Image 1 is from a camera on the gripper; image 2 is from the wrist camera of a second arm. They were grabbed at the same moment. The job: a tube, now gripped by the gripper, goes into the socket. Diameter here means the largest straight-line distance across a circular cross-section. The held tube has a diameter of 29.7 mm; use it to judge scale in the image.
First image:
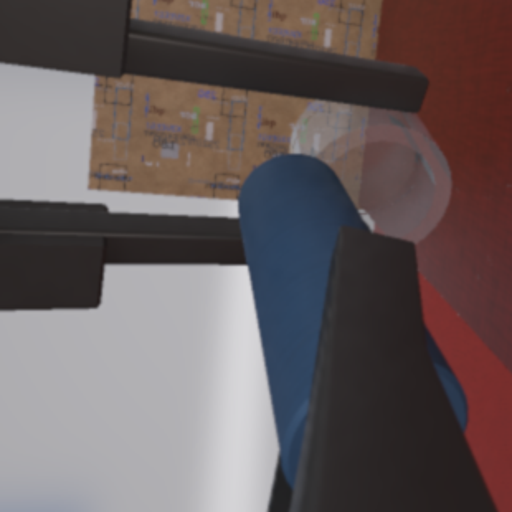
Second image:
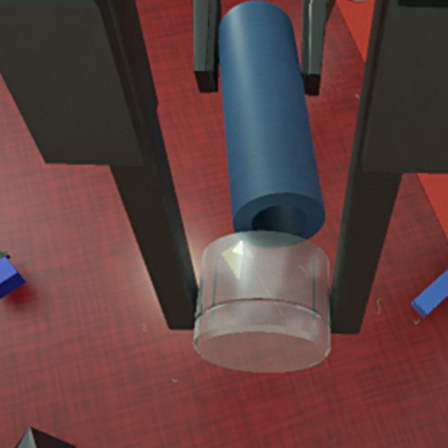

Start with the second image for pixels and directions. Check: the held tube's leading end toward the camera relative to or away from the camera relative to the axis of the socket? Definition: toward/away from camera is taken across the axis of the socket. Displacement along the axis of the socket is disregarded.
toward
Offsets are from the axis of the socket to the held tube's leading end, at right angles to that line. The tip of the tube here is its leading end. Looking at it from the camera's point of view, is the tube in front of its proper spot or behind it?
front
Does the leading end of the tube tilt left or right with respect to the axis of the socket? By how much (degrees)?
right, 7.4°
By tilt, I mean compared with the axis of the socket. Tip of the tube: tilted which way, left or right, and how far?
7.4° to the right
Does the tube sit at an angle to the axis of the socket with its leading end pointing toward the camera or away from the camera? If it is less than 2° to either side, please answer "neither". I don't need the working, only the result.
toward
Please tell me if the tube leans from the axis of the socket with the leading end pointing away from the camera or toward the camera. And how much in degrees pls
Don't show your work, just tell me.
toward, 2.8°
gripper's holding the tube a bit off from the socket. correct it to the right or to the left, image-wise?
to the left
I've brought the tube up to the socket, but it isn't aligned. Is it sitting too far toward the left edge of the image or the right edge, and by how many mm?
The right edge, 4 mm
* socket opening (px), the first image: [377, 195]
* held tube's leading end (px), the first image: [292, 203]
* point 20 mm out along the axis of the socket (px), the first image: [392, 234]
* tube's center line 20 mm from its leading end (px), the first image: [304, 235]
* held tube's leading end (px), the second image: [279, 222]
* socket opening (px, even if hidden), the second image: [265, 264]
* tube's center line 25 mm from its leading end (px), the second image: [271, 161]
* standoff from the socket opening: 2 mm
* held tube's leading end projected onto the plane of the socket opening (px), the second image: [279, 228]
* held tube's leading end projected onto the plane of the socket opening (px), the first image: [291, 199]
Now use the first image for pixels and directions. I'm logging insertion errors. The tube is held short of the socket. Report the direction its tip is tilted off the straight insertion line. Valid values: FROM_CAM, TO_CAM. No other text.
FROM_CAM
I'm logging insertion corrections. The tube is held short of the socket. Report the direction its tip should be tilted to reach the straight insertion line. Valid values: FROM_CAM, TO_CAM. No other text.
TO_CAM
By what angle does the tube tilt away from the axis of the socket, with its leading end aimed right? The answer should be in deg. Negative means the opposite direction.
-5.7
